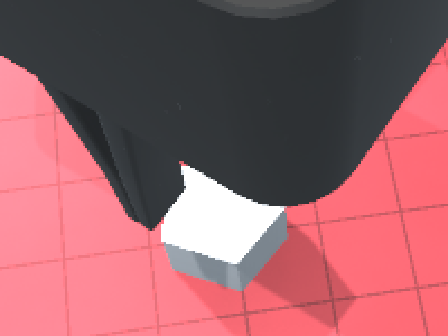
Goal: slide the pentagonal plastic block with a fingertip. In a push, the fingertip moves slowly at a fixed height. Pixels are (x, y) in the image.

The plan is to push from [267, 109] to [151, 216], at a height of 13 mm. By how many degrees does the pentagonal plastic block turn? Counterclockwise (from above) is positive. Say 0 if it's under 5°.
26
